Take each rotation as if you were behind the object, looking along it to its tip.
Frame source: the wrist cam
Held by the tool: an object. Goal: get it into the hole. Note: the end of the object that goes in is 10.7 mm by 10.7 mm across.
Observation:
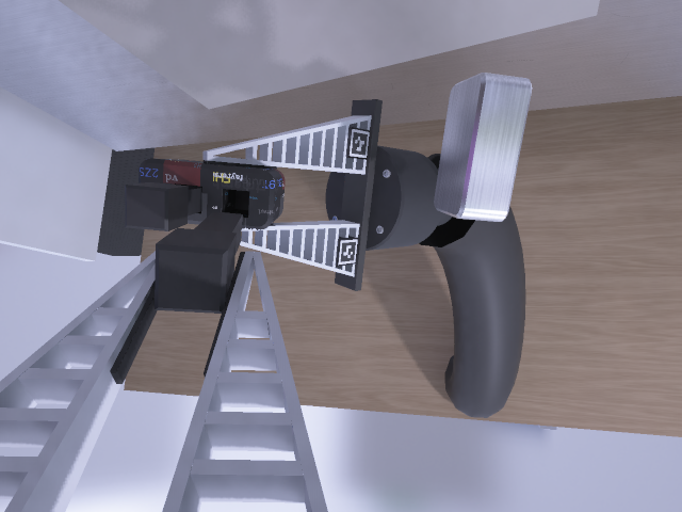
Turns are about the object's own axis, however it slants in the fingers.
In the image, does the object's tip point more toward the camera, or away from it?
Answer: Away

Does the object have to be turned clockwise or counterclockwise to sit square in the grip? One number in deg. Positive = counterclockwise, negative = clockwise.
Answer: 5

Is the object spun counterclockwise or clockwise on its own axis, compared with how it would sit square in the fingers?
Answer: Clockwise
